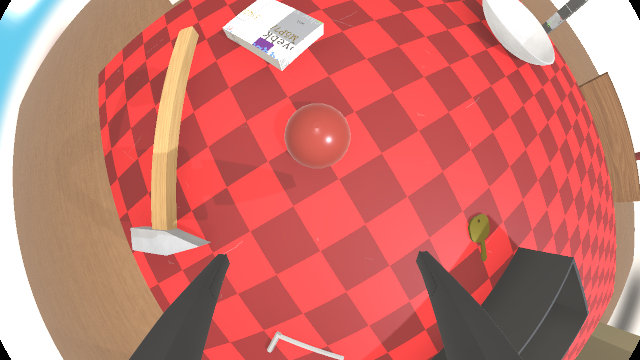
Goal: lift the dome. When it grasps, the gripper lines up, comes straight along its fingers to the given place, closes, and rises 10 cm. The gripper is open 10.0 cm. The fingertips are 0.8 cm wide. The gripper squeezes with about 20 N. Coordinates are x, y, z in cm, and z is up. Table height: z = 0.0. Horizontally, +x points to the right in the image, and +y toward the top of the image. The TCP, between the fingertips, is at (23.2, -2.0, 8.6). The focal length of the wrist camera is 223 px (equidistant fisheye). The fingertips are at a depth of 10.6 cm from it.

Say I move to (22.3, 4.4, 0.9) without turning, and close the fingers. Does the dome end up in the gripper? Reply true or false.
false

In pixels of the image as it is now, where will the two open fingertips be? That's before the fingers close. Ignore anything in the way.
(254, 163) and (369, 161)

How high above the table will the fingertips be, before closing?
0.9 cm
